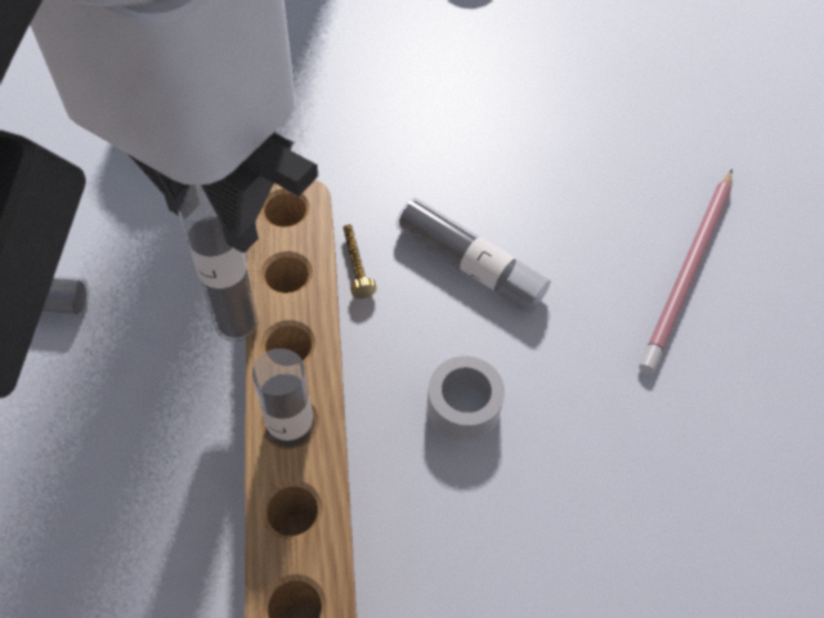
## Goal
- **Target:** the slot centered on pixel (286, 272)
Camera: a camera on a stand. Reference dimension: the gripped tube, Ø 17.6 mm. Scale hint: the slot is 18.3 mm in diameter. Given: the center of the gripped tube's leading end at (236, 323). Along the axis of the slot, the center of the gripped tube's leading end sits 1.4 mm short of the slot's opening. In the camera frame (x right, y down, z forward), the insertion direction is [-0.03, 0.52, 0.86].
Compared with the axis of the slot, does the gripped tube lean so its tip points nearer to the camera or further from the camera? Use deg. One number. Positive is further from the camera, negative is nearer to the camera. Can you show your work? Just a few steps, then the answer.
Tip at (236, 323)
50 mm back along its center line: (216, 247)
If it were straight, that would be at (216, 252)
The difference has a component of 4.1 px further from the camera
At about 2.32 px/mm, that's 4.1 / 2.32 = 1.8 mm
Its rear end leans asin(1.8 / 50) = 2° that way, so its tip points nearer to the camera
Final answer: -2

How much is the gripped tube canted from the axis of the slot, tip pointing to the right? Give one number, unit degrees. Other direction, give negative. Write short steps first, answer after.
Tip at (236, 323)
50 mm back along its center line: (216, 247)
If it were straight, that would be at (216, 252)
The difference has a component of 1.1 px to the right
At about 2.92 px/mm, that's 1.1 / 2.92 = 0.4 mm
Its rear end leans asin(0.4 / 50) = 0° that way
Final answer: 0

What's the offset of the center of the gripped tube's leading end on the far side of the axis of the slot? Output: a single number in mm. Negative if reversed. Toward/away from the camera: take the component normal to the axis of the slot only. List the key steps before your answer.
Tip at (236, 323), slot at (286, 272)
Gap along the axis ≈ 1.4 mm
Pushed straight in, it lands at (237, 325)
Its miss has a component of 41.5 px nearer to the camera
Scale that way ≈ 2.07 px/mm
Offset = 41.5 / 2.07 = 20.0 mm
Final answer: -20.0
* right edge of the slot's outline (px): (307, 267)
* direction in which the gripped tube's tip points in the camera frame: [-0.03, 0.55, 0.84]
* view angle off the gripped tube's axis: 33°
